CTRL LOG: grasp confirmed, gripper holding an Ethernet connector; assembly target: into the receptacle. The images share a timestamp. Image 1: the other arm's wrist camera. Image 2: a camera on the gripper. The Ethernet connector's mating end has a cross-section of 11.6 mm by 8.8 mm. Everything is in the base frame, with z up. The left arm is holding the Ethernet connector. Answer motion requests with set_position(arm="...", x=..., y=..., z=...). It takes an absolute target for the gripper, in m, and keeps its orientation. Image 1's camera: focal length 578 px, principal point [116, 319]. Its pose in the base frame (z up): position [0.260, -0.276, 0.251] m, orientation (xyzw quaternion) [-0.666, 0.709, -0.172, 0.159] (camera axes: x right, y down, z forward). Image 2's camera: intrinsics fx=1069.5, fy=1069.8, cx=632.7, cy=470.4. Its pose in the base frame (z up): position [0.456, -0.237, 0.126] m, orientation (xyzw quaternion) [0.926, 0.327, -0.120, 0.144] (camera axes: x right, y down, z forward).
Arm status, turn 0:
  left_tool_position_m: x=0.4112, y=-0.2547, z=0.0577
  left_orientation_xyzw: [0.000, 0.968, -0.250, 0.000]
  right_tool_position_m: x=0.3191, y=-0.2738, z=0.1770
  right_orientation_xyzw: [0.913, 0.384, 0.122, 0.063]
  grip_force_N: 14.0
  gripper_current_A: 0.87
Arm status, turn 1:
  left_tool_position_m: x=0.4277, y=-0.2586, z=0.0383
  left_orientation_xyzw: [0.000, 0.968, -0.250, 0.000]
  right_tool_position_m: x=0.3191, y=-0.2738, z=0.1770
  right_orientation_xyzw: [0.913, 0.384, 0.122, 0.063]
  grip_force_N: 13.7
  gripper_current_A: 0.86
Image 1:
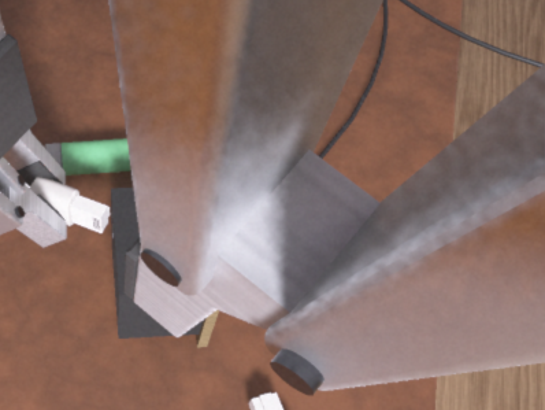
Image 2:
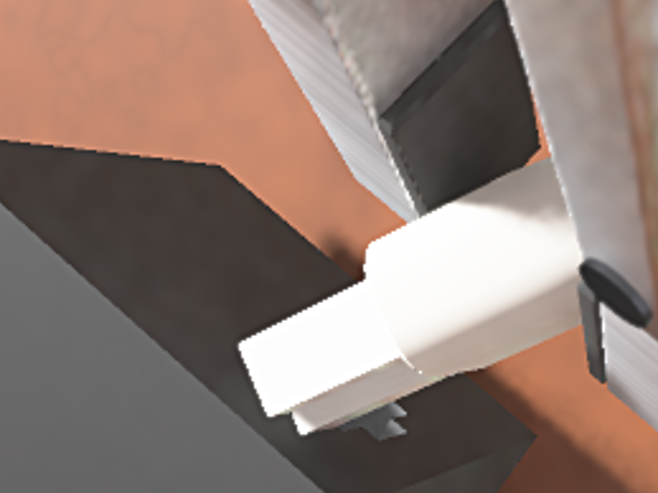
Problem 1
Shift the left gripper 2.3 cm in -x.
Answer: set_position(arm="left", x=0.4047, y=-0.2586, z=0.0383)
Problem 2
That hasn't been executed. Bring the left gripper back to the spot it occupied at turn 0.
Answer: set_position(arm="left", x=0.4112, y=-0.2547, z=0.0577)
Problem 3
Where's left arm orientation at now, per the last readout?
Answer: [0.000, 0.968, -0.250, 0.000]
